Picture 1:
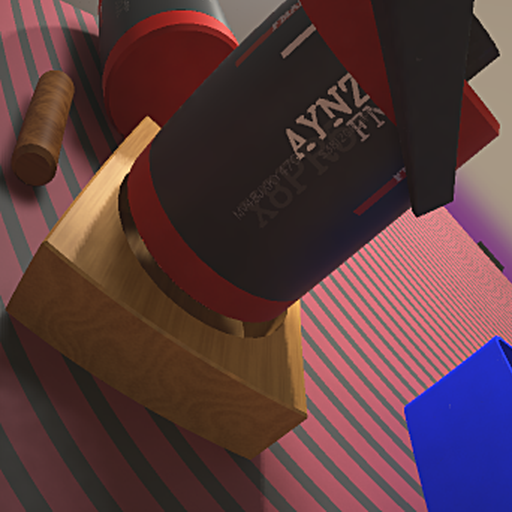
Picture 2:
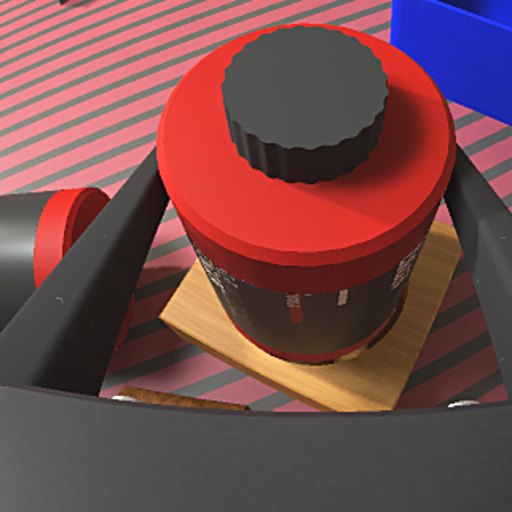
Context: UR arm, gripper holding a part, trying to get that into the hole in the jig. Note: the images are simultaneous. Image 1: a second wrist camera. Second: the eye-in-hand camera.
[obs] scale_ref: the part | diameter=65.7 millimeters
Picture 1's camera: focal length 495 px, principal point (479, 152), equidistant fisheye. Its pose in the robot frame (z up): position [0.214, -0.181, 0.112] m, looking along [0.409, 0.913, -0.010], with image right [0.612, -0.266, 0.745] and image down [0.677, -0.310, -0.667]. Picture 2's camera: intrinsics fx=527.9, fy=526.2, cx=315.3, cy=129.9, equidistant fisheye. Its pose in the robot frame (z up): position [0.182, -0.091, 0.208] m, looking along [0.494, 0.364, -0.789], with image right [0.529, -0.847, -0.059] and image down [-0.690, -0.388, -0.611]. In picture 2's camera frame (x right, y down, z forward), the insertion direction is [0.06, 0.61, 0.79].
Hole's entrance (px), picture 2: (315, 275)
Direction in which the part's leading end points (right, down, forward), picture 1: [-0.77, 0.63, 0.05]
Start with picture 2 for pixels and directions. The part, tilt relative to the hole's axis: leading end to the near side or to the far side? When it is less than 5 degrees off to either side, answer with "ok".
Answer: ok
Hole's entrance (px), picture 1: (208, 245)
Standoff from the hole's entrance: 3.4 mm
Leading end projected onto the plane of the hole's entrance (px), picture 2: (310, 277)
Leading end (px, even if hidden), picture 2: (309, 273)
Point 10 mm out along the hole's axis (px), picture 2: (313, 264)
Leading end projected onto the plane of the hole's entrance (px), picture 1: (205, 240)
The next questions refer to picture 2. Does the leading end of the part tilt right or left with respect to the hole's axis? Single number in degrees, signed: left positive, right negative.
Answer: 3
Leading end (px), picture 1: (211, 233)
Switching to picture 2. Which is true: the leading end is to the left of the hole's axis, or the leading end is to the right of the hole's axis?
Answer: Left
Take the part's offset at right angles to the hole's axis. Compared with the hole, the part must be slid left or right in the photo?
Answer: Right
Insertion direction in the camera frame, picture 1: [-0.74, 0.67, 0.01]
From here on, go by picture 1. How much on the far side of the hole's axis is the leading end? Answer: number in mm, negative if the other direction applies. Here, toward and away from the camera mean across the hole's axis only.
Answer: 0.9
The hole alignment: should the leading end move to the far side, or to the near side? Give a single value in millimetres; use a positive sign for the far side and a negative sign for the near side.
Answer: -0.9
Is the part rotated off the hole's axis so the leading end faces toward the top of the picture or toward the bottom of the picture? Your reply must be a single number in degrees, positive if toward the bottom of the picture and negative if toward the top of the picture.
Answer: -2
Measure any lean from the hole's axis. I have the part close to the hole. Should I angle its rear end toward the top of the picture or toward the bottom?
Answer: Top
